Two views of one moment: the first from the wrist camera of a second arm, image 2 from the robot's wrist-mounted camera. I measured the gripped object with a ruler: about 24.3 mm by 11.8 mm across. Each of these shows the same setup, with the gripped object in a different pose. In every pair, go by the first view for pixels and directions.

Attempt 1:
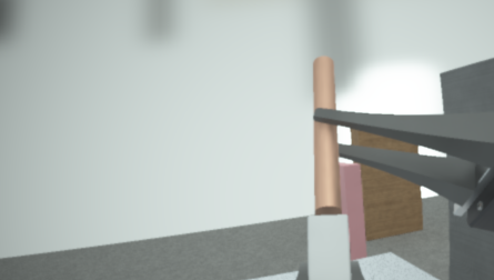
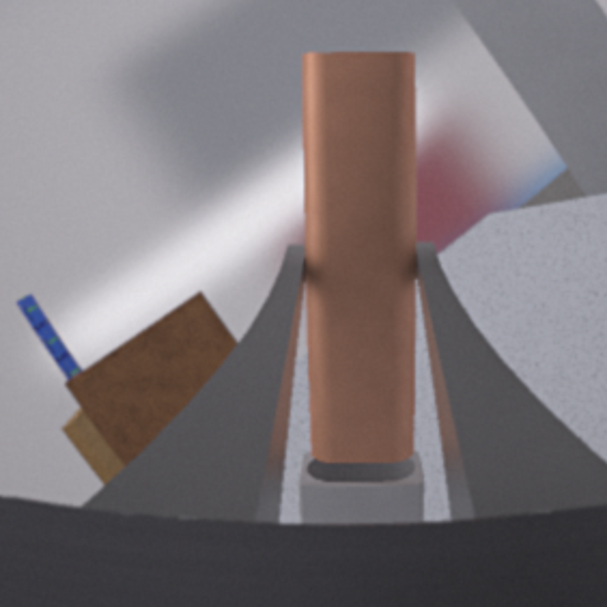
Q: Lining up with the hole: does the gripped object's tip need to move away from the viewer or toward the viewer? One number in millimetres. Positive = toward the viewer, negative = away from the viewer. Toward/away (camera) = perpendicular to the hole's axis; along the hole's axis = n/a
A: 0.4

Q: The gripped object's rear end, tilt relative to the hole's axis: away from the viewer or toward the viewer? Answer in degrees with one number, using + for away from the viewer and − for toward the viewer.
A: 0

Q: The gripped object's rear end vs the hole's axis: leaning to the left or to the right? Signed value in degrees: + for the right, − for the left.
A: 0
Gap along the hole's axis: 4.9 mm

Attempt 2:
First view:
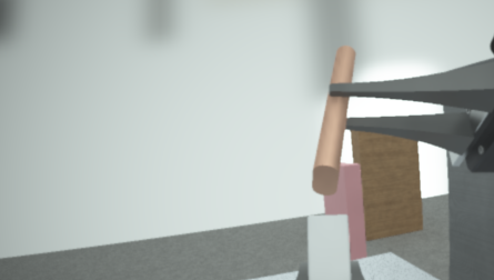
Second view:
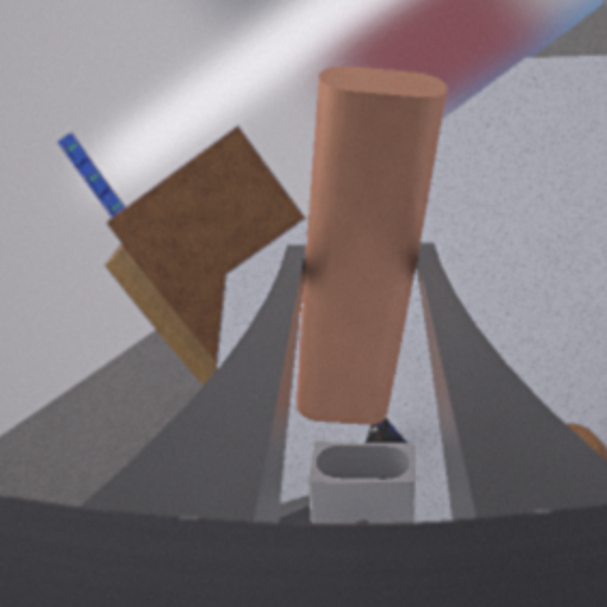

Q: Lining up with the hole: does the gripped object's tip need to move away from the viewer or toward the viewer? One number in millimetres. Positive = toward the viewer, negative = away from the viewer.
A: -5.2

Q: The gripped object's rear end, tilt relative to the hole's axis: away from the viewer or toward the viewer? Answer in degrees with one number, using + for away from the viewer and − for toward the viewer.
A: 7

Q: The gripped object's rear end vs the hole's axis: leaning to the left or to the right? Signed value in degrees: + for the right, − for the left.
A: 9
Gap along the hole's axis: 20.2 mm
